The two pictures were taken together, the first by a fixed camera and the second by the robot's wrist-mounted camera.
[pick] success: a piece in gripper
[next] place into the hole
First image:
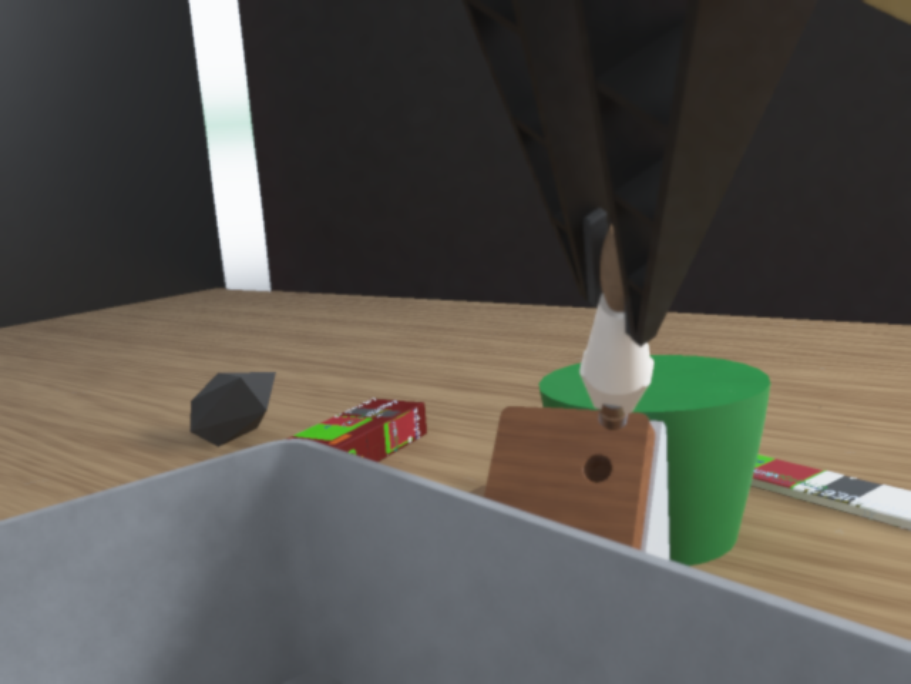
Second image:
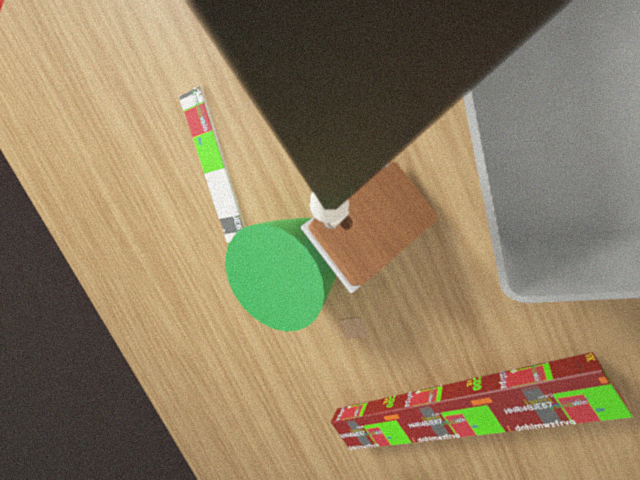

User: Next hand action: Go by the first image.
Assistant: Swing the piece's back end 16 degrees to the left and 9 degrees toward the bottom of the picture, pivoting on its tip. Move the piece 6.9 mm to the left and 8.9 mm toward the bottom of the picture. Then slide it straight in.
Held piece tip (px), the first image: (612, 418)
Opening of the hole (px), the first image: (597, 468)
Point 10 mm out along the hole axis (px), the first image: (587, 455)
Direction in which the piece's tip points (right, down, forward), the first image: [0.10, 0.60, 0.79]
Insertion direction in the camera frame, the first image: [0.38, 0.43, 0.82]
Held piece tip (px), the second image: (331, 221)
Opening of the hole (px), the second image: (346, 222)
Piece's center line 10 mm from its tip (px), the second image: (330, 214)
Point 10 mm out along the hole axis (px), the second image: (353, 217)
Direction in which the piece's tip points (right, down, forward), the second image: [0.07, 0.25, 0.96]
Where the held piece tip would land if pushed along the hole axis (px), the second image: (326, 226)
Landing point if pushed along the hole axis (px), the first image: (621, 432)
